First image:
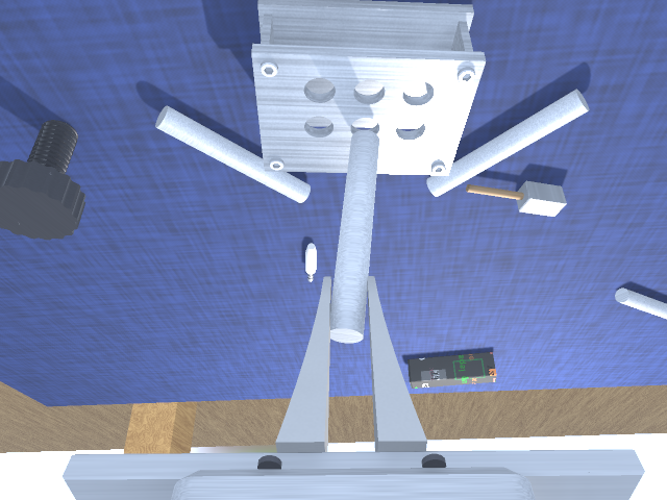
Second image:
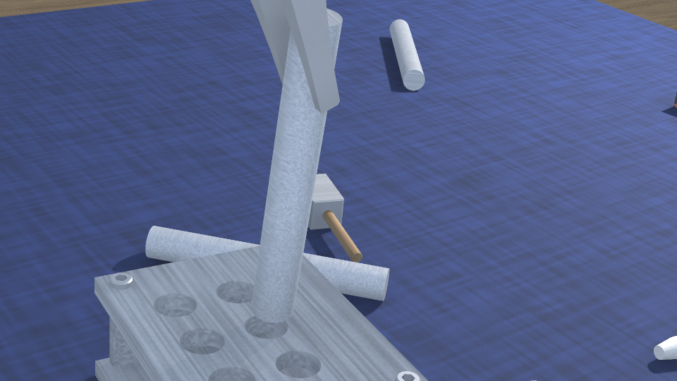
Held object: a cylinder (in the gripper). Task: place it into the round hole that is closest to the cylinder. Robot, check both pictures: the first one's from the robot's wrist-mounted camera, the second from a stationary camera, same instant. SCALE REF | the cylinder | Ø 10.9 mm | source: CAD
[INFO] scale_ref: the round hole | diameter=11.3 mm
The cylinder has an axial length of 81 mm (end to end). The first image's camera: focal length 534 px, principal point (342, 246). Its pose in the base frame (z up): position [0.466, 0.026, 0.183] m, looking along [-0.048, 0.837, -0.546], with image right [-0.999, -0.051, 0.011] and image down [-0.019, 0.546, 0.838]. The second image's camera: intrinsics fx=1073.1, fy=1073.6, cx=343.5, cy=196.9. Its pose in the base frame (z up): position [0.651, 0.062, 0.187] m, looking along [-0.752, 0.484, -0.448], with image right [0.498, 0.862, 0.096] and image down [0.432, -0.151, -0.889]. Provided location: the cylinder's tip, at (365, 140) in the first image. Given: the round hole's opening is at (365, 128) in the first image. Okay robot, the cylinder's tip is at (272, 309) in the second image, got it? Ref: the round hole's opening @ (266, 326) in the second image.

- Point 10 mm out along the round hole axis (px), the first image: (365, 147)
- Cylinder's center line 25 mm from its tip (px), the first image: (360, 191)
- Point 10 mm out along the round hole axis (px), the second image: (268, 293)
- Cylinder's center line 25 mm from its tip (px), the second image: (284, 228)
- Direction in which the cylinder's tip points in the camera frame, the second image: [-0.16, 0.84, 0.52]
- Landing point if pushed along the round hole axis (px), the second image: (271, 325)
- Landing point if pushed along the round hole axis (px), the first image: (364, 131)
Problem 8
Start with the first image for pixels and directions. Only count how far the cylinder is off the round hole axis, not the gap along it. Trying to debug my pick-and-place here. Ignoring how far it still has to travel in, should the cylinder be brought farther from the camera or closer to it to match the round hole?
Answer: Closer
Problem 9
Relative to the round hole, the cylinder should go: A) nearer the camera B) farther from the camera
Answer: A
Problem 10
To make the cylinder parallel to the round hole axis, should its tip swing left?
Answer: Yes
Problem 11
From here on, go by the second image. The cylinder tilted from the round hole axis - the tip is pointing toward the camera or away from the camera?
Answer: Away
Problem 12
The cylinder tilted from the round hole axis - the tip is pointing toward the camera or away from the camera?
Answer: Away
